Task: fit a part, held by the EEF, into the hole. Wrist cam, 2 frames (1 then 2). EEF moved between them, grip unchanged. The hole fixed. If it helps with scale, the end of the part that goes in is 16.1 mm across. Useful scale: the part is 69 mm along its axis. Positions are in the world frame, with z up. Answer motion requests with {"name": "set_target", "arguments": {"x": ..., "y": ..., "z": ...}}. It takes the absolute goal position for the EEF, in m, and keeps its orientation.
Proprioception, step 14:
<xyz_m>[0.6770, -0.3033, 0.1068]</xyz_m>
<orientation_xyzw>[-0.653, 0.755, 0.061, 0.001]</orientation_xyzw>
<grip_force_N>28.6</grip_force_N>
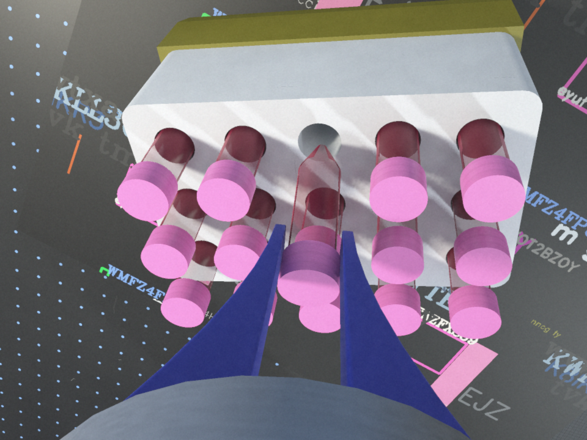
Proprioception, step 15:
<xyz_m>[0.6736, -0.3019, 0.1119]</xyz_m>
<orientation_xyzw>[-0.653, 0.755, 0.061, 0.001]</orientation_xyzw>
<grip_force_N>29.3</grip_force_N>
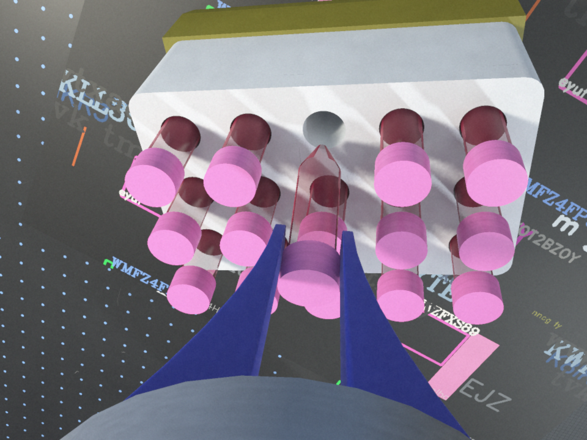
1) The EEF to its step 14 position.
{"name": "set_target", "arguments": {"x": 0.6770, "y": -0.3033, "z": 0.1068}}
